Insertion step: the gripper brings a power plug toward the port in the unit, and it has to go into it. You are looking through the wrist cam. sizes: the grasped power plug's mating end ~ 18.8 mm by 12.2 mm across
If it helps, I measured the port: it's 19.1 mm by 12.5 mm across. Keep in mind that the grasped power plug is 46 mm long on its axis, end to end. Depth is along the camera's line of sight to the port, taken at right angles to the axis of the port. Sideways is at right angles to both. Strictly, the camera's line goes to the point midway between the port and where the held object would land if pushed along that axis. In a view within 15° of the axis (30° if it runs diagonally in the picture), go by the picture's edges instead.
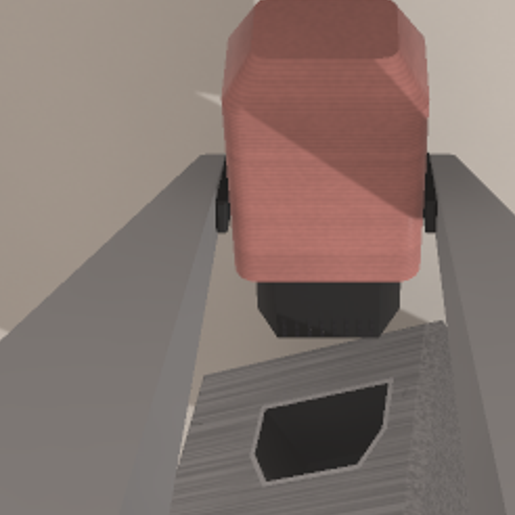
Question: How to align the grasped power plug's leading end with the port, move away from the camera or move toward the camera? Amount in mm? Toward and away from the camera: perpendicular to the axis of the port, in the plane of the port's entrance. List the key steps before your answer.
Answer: Tip at (328, 302), port at (318, 433)
Gap along the axis ≈ 11.0 mm
Pushed straight in, it lands at (365, 355)
Its miss has a component of 34.4 px away from the camera
Scale that way ≈ 4.94 px/mm
Offset = 34.4 / 4.94 = 7.0 mm
Answer: toward, 7.0 mm

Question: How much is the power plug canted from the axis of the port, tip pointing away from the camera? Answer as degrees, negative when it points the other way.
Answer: 18

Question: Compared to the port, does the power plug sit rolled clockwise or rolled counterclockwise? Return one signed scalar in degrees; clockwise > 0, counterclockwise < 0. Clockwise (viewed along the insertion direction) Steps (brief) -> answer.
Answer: Across its tip, its midline runs from (258, 302) to (399, 302)
Matched to the port, that would run from (259, 295) to (398, 309)
So it's rolled about 7° counterclockwise
Answer: -7

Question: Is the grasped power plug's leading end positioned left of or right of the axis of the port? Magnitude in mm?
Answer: right, 11.1 mm

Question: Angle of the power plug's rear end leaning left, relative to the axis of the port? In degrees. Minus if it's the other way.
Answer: -21

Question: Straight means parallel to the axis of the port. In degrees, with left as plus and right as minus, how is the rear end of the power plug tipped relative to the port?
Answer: -21°
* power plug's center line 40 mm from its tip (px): (325, 70)
